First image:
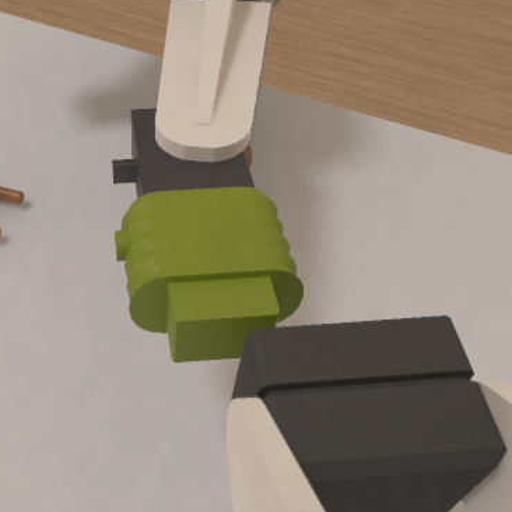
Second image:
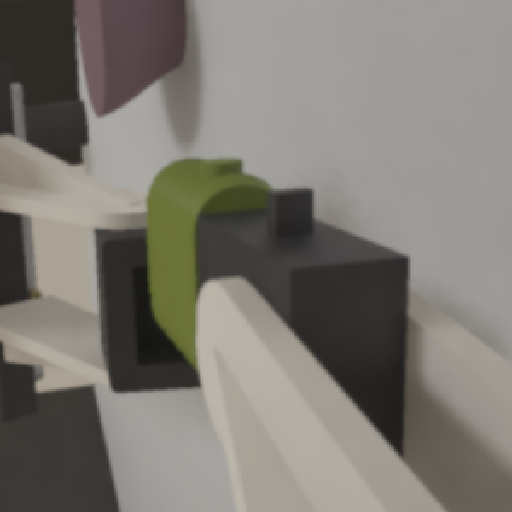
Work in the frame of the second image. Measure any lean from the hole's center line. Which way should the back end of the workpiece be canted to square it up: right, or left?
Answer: It should be canted left.
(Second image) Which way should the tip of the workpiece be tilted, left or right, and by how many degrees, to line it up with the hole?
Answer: Right, 6 degrees
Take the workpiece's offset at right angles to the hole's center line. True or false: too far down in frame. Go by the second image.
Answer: False
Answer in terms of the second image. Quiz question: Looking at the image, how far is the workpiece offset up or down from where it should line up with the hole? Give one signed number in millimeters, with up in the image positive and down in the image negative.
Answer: +16.5 mm
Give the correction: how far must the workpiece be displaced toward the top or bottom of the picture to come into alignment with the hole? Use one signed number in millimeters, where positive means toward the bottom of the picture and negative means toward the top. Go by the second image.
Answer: +16.5 mm
